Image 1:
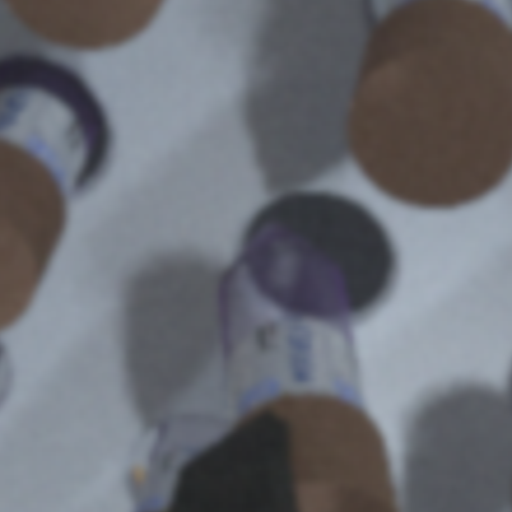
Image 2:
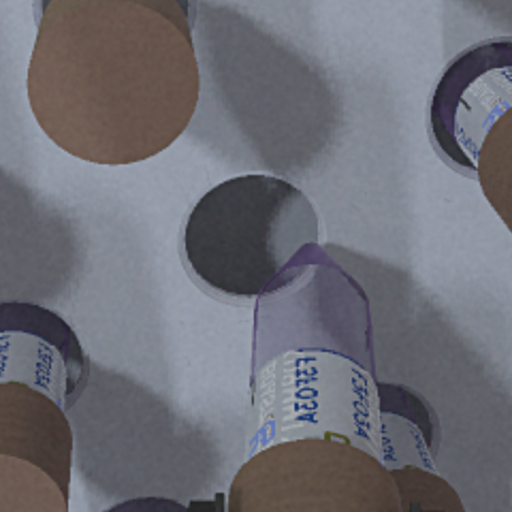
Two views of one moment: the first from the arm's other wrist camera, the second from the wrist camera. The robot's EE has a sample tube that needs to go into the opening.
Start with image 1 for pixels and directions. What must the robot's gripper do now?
Swing the sample tube's rear end 12° to the left, pivoting on its tip. Move the sample tube 5.2 mm to the right and 4.3 mm further from the camera. Then slide it straight in.
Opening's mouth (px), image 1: (316, 261)
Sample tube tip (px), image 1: (273, 236)
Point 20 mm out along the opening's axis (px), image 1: (293, 356)
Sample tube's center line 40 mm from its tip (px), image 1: (302, 455)
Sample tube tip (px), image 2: (311, 253)
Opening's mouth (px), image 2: (253, 240)
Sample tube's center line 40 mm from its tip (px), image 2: (313, 496)
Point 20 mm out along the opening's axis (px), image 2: (272, 318)
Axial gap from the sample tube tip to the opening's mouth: 4.4 mm
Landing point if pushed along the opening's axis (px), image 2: (306, 238)
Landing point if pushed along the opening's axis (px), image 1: (279, 217)
